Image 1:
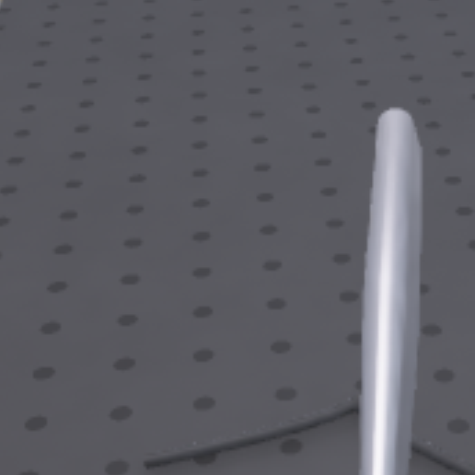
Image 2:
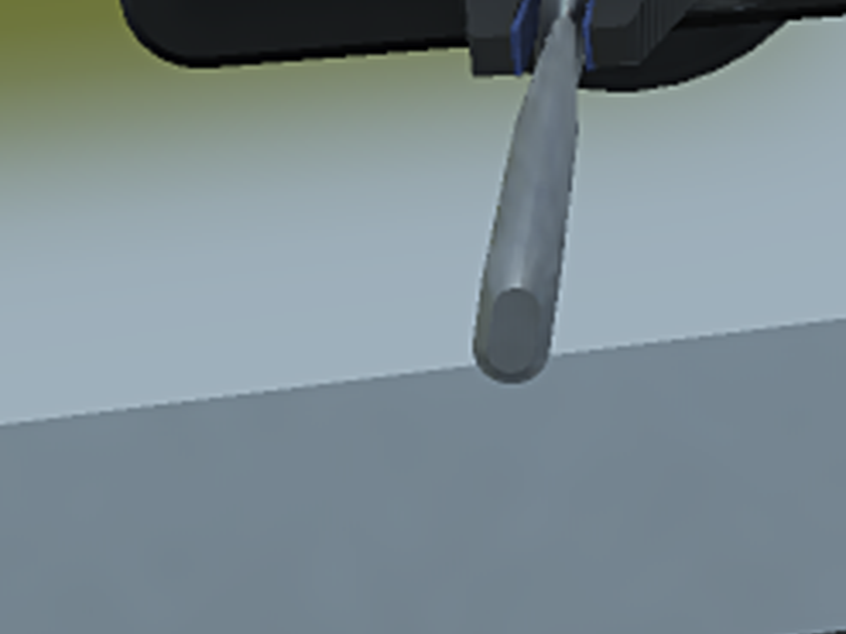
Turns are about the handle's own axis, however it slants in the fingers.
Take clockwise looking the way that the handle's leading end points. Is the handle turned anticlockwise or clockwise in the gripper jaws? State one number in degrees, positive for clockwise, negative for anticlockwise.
-14
